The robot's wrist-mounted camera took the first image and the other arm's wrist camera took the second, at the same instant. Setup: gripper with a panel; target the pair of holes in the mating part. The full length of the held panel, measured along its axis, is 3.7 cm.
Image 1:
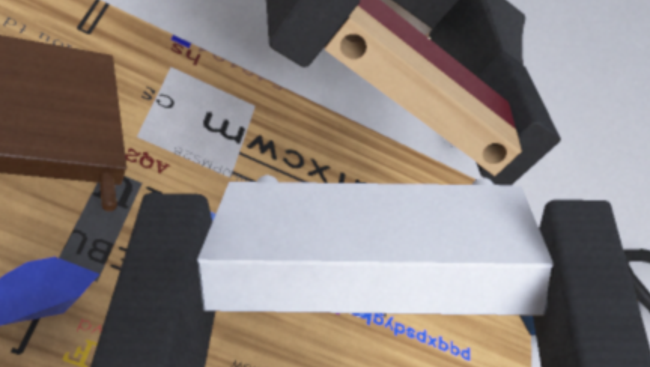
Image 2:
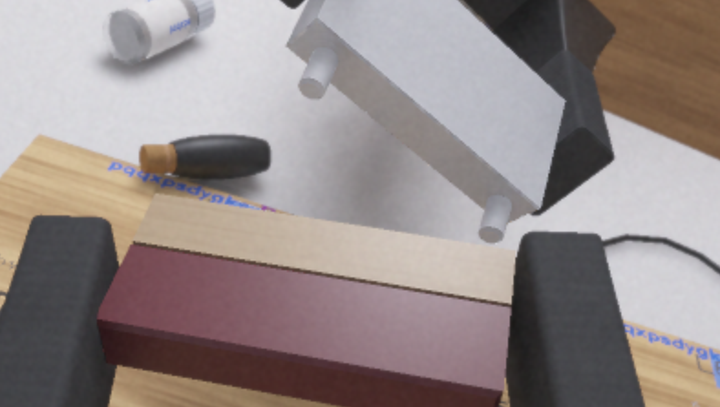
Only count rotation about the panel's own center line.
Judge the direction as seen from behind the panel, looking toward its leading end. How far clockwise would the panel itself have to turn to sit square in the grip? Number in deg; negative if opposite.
0
